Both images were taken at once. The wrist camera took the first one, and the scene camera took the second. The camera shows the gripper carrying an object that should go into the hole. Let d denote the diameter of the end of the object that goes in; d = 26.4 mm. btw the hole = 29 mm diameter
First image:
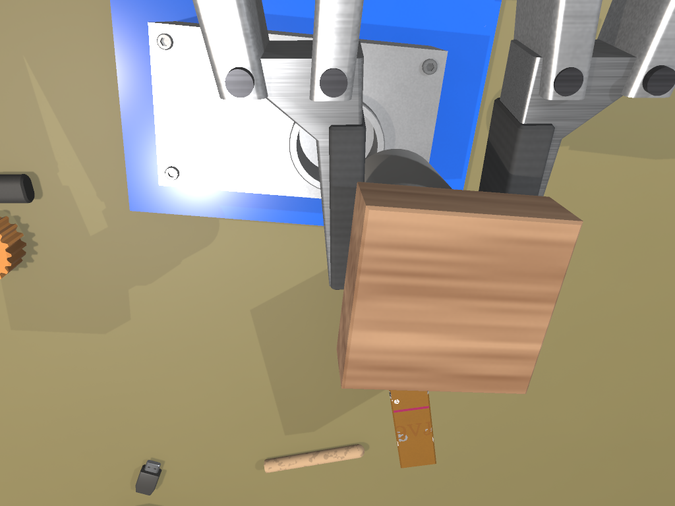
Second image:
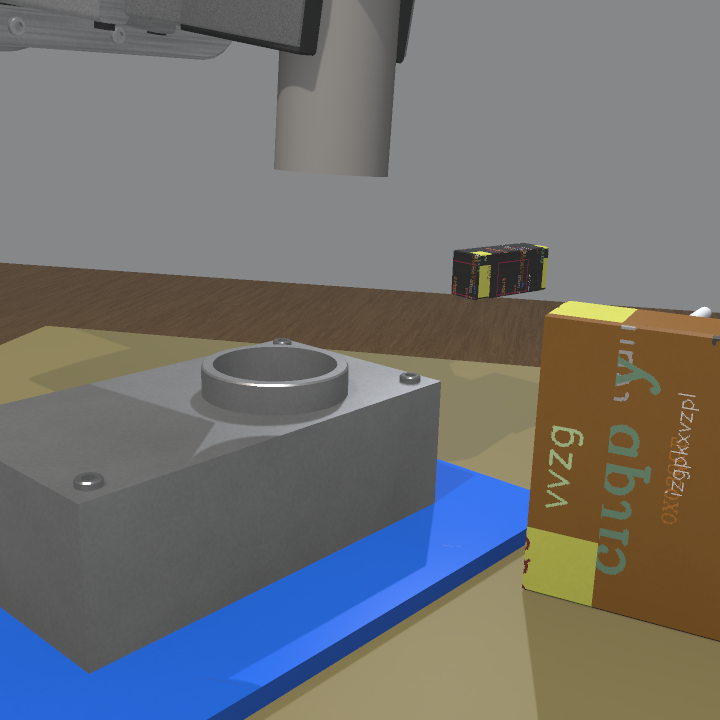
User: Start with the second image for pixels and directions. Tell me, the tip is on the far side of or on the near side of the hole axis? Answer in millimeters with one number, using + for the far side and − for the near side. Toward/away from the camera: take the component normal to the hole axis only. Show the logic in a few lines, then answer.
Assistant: The second image: tip at [330, 172], hole at [275, 363]
The first image: tip at [392, 195], hole at [337, 146]
Let g be the gap along the axis, d the offset away from the second image's camera, and s the offset to the right in the second image
s ≈ 12.5 mm
In the second image it looks 44.0 mm out along the axis: 0.96 g + 0.28 d - 0.01 s = 44.0
In the first image it looks 15.2 mm across the axis (right is positive): 0.79 d + 0.62 s = 15.2
Solving: g = 43.2 mm, d = 9.4 mm
Answer: 9.4

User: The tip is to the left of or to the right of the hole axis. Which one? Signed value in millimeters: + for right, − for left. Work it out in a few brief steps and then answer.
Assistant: Tip at [330, 172], hole at [275, 363]
Gap along the axis ≈ 43.2 mm
Pushed straight in, it lands at [327, 352]
Its miss has a component of 52.3 px right
Scale that way ≈ 4.19 px/mm
Offset = 52.3 / 4.19 = 12.5 mm
Answer: 12.5

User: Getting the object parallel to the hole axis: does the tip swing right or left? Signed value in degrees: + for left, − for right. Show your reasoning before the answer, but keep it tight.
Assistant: Tip at [330, 172]
30 mm back along its center line: [338, 36]
If it were straight, that would be at [333, 35]
The difference has a component of 5.8 px right
At about 4.48 px/mm, that's 5.8 / 4.48 = 1.3 mm
Its tail end leans asin(1.3 / 30) = 2° that way, so its tip points left
Answer: -2

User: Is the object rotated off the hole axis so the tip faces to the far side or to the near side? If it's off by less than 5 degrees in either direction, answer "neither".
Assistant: neither
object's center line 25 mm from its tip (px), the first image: [411, 229]
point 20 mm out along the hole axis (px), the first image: [337, 161]
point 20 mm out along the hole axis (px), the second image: [275, 278]
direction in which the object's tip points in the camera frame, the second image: [-0.07, 0.97, 0.22]
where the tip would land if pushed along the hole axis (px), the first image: [379, 156]

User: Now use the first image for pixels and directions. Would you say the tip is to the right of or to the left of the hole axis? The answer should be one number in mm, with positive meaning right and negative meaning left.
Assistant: 15.3
